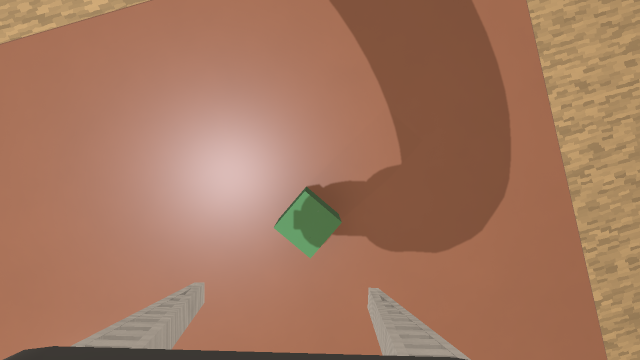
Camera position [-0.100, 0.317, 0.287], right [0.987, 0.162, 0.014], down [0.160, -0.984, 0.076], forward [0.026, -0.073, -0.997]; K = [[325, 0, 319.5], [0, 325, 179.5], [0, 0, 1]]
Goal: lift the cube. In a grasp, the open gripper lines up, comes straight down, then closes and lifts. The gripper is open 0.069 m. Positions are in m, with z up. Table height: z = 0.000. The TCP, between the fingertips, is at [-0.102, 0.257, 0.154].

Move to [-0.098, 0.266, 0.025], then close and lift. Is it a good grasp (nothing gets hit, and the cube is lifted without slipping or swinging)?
Yes

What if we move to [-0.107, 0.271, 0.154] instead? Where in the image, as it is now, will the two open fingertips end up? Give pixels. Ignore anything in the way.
[199, 258] and [364, 264]

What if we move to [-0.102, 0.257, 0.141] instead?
[214, 281] and [364, 285]

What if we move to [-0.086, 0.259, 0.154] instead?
[243, 292] and [406, 297]

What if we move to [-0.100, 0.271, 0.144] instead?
[222, 254] and [376, 259]

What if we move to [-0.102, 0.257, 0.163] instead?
[196, 302] and [371, 308]

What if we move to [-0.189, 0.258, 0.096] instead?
[93, 226] and [210, 230]

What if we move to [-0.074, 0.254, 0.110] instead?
[281, 271] and [403, 274]
